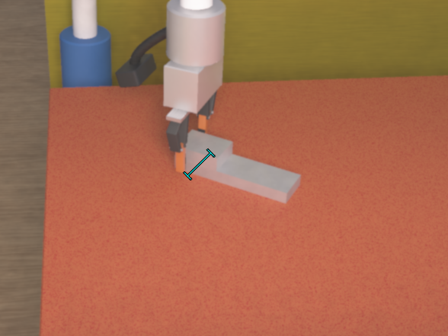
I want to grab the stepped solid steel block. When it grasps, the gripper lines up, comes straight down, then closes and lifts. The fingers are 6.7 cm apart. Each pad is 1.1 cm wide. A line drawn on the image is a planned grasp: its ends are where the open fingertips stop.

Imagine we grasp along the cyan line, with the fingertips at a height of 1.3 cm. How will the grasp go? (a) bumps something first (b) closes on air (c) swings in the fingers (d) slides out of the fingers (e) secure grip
a
